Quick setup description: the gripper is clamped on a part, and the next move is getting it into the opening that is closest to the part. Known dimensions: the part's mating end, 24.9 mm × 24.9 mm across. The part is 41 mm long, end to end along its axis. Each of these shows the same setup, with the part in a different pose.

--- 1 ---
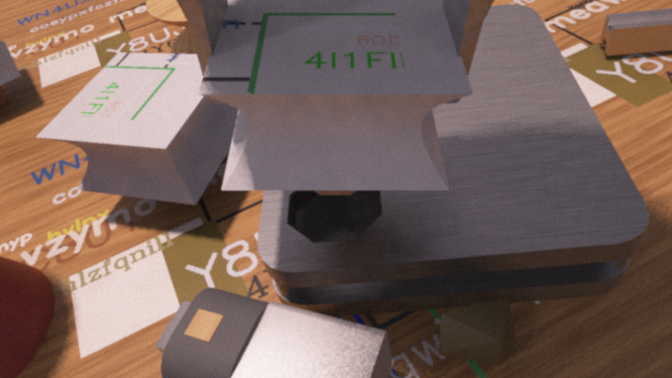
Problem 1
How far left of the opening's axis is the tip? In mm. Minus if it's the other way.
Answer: -2.5

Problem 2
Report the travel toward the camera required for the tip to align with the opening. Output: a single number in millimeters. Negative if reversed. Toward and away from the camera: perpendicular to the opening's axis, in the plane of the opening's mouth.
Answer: 1.9

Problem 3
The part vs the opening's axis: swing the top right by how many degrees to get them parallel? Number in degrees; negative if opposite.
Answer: -9

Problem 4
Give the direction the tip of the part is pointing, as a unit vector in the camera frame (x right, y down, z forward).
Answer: [0.00, 0.66, 0.75]

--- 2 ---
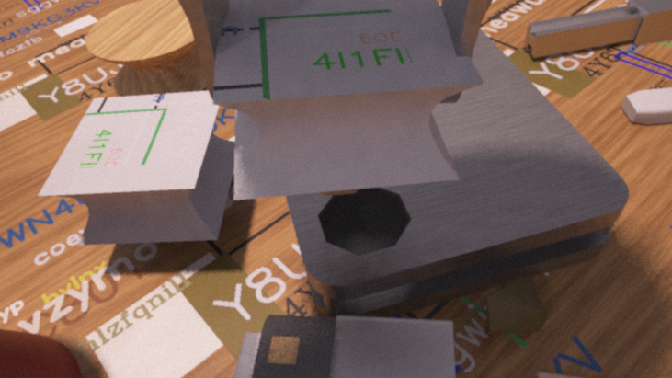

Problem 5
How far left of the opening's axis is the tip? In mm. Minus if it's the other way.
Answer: 6.8

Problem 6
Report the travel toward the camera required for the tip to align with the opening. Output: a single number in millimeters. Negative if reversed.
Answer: -1.8

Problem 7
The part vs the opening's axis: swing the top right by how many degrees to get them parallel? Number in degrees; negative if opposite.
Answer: -6

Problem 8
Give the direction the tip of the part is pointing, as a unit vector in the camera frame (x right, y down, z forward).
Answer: [0.00, 0.66, 0.75]

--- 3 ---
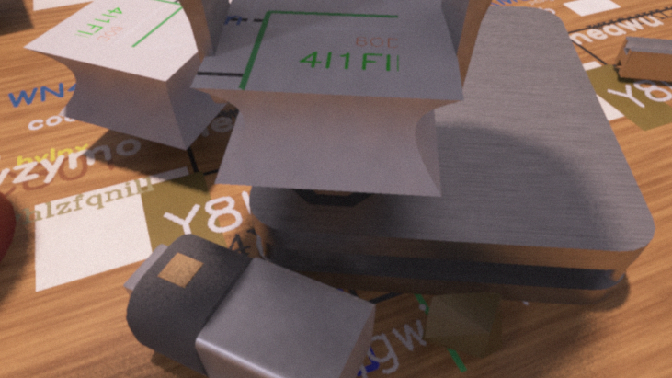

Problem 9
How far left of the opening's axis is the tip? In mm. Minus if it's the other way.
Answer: -0.1

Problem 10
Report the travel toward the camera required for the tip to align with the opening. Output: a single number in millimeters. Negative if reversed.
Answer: 0.1

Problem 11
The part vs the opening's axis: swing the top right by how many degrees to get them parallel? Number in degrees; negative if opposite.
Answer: 0

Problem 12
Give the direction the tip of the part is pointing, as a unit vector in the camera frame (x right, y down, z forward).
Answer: [0.00, 0.66, 0.75]

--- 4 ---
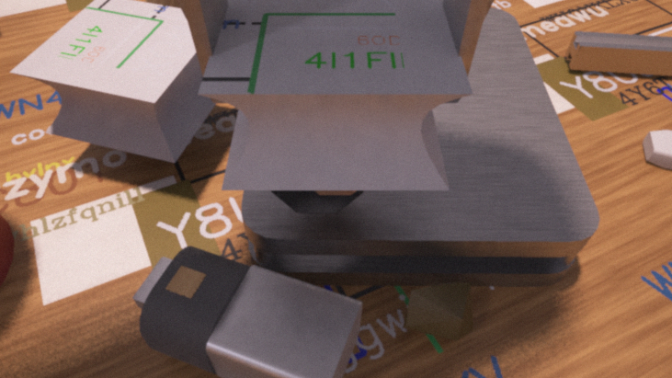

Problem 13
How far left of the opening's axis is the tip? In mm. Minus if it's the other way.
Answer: -5.0

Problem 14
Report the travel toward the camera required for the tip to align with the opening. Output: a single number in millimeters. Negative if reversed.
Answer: -6.8

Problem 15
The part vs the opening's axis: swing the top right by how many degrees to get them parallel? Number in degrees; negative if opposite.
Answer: 1

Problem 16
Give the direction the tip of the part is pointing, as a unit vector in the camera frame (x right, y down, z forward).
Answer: [0.00, 0.66, 0.75]

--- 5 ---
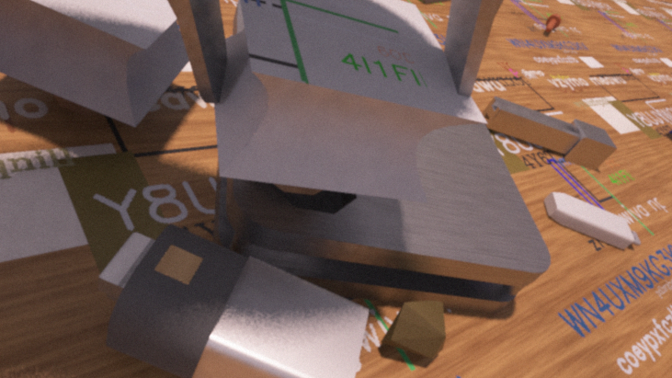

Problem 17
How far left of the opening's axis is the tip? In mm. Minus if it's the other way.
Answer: 5.2

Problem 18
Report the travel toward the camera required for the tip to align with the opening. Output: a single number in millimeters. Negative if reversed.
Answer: -3.5

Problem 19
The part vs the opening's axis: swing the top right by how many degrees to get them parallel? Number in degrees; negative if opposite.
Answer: 0

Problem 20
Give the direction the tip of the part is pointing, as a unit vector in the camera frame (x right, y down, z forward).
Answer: [-0.37, 0.65, 0.67]

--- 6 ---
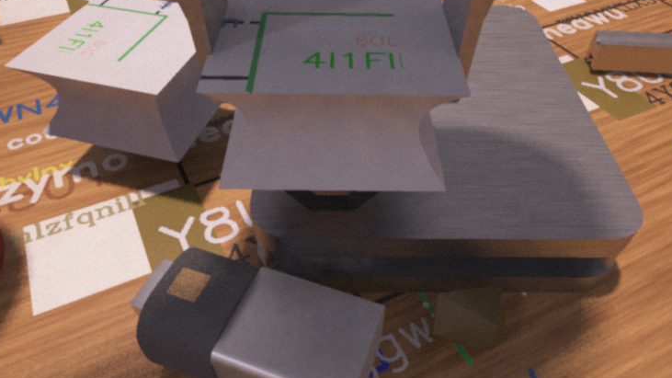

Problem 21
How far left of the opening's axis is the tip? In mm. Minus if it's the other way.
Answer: 0.0

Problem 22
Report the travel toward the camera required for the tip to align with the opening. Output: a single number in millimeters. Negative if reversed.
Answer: 0.1

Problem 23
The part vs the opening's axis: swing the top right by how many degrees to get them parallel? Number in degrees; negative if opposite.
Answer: -1

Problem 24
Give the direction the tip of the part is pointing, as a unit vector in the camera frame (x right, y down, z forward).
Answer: [-0.01, 0.66, 0.75]
